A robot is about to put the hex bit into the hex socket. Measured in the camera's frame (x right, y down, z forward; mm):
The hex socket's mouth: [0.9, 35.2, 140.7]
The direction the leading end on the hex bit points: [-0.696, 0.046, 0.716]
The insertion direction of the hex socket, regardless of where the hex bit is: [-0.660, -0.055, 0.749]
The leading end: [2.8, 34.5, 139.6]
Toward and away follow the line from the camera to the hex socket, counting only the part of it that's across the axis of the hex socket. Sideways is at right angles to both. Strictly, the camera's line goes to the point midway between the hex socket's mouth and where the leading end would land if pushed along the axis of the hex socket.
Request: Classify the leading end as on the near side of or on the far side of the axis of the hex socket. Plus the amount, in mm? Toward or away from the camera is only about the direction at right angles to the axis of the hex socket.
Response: Far side, 0.3 mm
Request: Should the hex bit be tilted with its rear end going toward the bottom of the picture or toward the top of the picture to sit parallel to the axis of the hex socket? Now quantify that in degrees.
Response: Down, 6°
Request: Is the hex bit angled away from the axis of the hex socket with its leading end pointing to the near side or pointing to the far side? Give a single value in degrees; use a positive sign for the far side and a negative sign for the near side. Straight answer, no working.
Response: 0
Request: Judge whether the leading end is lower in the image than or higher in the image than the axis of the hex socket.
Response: Higher
